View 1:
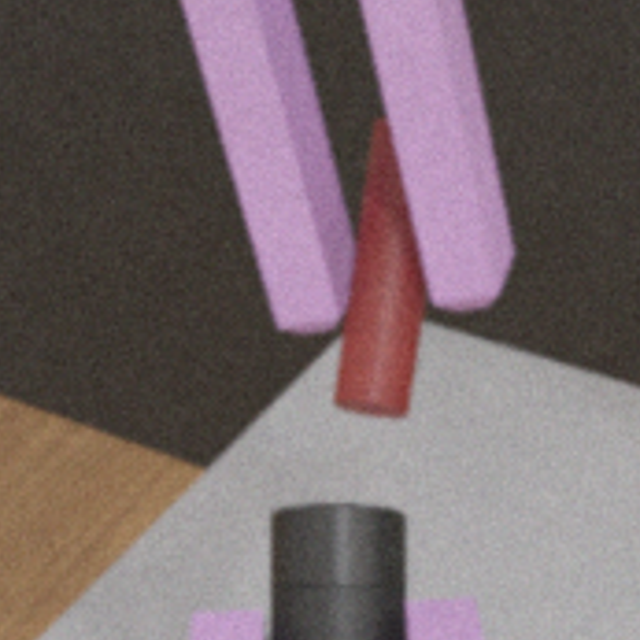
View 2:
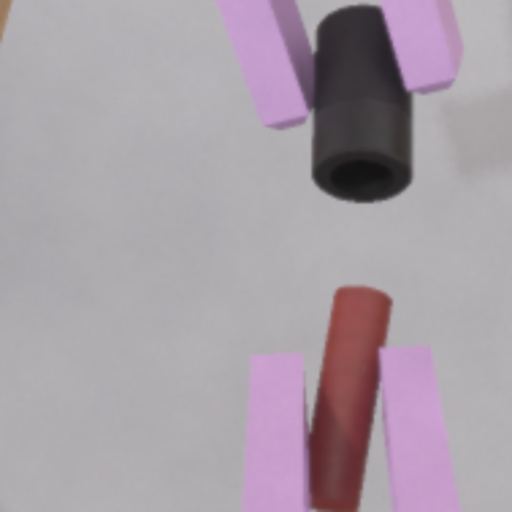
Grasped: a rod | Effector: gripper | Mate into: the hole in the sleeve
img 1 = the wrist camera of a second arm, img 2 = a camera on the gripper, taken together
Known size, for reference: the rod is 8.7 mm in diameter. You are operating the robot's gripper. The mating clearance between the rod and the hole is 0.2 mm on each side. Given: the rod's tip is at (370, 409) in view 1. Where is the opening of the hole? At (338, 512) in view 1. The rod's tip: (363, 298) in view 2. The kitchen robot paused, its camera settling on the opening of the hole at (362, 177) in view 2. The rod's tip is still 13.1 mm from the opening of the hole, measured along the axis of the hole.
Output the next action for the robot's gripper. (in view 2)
Tilt the rod's back end 8 degrees to the right and 3 degrees nearer to the camera, pivoting on its tip. Shift the rod 11 mm nearer to the camera. Then slide it straight in.
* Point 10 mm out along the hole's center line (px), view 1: (338, 418)
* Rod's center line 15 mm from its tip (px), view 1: (390, 277)
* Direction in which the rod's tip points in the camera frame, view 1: [-0.15, 0.99, -0.02]
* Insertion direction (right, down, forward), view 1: [0.00, 1.00, -0.02]
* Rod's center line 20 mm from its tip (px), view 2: (341, 426)
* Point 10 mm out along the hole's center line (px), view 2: (361, 240)
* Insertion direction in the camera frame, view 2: [0.00, -0.94, 0.33]
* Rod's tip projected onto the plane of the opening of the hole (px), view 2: (364, 219)
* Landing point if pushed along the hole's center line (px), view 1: (370, 526)
